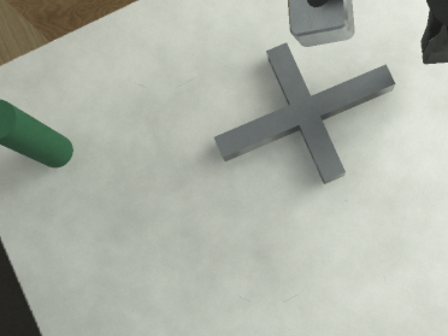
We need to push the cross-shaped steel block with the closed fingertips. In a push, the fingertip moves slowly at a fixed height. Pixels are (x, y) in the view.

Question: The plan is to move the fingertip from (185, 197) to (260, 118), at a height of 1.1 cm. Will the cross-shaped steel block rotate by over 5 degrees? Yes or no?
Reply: Yes
